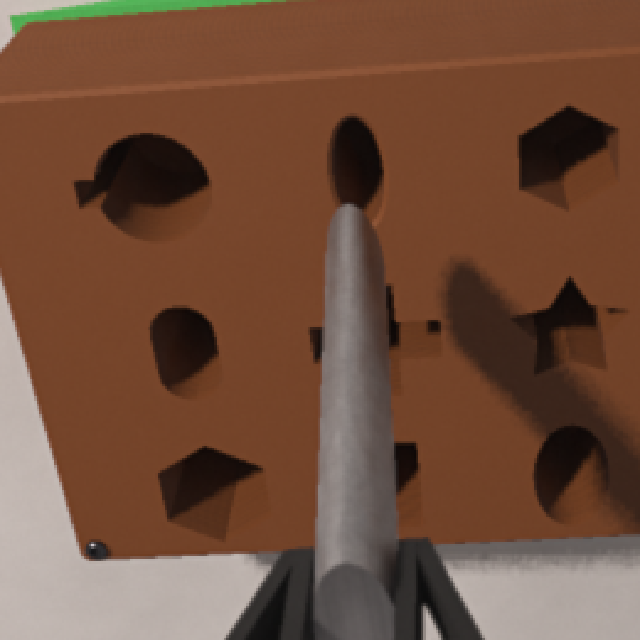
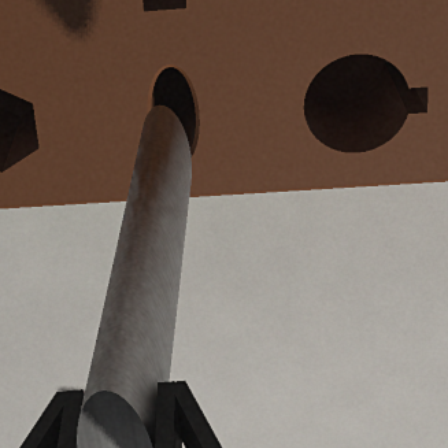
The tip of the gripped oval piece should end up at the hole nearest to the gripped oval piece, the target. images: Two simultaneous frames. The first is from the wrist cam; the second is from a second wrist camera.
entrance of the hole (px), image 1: (358, 174)
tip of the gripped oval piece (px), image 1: (356, 263)
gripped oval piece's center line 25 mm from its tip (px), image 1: (356, 325)
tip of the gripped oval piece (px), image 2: (166, 158)
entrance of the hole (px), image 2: (173, 116)
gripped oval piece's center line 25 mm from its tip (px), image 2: (158, 208)
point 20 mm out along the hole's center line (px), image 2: (172, 148)
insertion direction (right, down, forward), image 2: [0.04, -0.48, 0.88]
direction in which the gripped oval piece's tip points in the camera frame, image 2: [0.09, -0.48, 0.87]
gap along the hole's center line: 34.9 mm
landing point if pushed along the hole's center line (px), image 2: (169, 102)
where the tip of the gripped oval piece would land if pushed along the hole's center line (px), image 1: (363, 191)
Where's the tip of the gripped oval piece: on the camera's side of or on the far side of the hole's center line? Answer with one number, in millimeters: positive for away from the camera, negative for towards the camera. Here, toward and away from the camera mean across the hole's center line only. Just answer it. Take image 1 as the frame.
+3.8
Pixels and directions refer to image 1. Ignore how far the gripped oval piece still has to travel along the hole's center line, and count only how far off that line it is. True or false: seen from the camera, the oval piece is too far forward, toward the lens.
False
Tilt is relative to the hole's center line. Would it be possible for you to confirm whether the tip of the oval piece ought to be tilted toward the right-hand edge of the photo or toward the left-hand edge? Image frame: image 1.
It ought to be tilted toward the right-hand edge.
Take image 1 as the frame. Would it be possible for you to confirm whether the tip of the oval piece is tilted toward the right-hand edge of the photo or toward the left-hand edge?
It is tilted toward the left-hand edge.
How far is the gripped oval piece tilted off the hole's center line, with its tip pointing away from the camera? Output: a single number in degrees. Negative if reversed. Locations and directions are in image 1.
+1
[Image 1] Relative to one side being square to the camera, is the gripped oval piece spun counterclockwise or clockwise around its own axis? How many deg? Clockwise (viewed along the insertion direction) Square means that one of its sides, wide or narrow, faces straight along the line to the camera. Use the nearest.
8° counterclockwise
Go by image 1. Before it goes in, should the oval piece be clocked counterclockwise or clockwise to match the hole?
clockwise
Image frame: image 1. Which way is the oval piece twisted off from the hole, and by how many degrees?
Counterclockwise, 3°
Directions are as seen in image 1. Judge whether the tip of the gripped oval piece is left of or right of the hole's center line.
right
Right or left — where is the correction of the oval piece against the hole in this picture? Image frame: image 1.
Left
